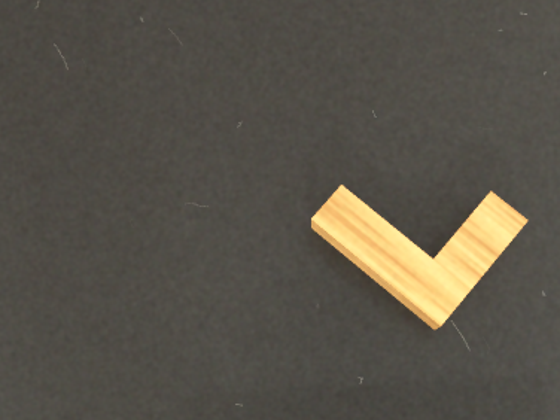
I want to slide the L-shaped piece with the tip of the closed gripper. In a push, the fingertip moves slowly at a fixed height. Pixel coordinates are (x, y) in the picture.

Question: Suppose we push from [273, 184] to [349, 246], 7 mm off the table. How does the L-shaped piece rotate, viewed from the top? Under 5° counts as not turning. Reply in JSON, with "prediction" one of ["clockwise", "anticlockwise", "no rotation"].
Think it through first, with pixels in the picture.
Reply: In the picture, it goes mostly right.
The center of mass is at [420, 252].
The push's line passes below the center of mass.
Pushing right, below the center of mass, turns it counterclockwise.
Answer: {"prediction": "anticlockwise"}
